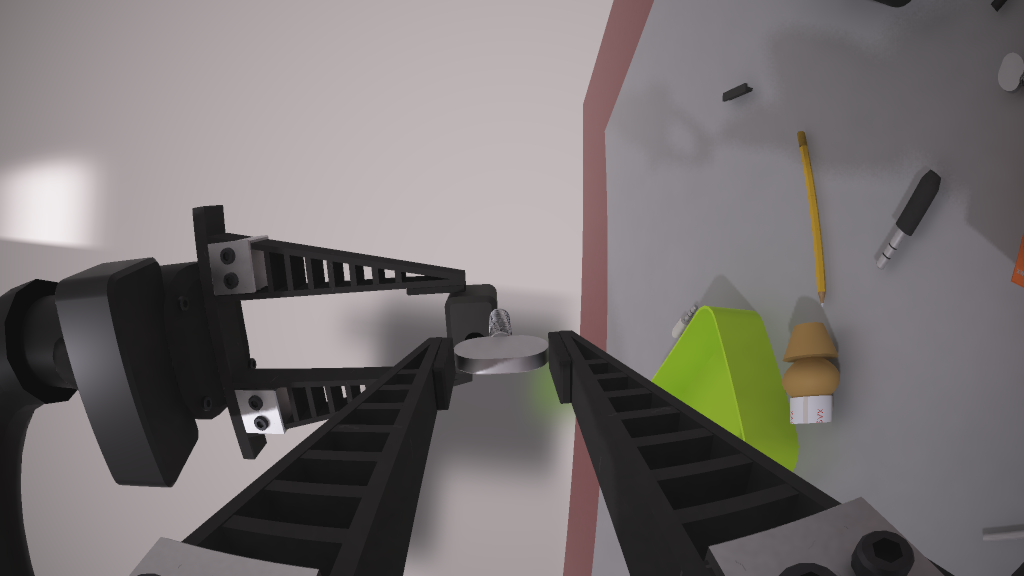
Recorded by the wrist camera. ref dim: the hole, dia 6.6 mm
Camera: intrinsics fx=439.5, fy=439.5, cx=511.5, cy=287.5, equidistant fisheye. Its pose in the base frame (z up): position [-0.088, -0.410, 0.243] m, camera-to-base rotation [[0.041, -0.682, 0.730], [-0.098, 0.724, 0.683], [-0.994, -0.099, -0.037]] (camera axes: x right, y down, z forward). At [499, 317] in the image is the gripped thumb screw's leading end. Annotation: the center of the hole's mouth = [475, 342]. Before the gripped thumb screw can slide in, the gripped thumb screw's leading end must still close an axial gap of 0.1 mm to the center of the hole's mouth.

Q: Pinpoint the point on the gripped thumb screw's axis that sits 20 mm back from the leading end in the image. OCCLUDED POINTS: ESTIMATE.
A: [500, 339]
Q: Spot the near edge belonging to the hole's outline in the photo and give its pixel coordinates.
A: [475, 332]
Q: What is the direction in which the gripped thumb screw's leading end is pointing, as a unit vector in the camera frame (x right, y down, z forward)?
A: [-0.04, -0.21, 0.98]
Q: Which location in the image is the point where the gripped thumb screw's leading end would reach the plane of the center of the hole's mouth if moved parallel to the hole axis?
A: [499, 317]
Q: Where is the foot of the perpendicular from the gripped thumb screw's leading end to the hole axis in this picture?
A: [475, 343]
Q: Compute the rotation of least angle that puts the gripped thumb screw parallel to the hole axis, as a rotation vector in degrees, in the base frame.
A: [0, 0, 0]
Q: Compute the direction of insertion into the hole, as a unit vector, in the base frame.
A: [0.85, 0.52, 0.03]
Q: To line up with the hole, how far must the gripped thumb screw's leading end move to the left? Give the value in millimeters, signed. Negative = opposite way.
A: 6.8
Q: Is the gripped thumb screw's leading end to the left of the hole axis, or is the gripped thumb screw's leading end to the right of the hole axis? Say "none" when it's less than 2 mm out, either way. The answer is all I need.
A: right
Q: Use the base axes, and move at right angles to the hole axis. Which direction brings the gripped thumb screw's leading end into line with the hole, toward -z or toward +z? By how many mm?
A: 6.3 mm +z
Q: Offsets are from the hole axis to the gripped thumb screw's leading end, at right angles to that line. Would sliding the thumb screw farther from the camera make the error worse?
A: No
